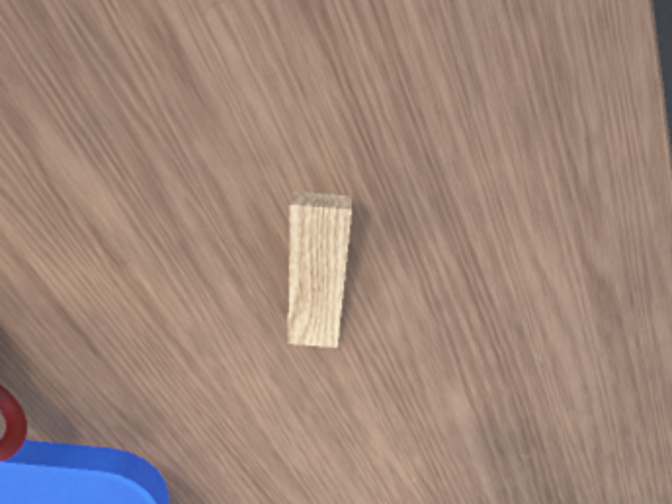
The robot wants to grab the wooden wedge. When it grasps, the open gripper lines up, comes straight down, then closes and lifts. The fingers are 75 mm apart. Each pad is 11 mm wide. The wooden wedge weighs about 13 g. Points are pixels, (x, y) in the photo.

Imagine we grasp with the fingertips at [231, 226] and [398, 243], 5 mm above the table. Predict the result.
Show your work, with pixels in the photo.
Way in: clear.
The fingers overlap it by 13 mm from their tips.
Width at the pads: 25 mm
Once gripped, the pads press on it head-on.
Weight: about 13 g
Center of mass: [317, 261], 11 mm horizontally from the middle of where it's gripped
The pads can hold that.
Answer: It's held firmly, and lifts cleanly.
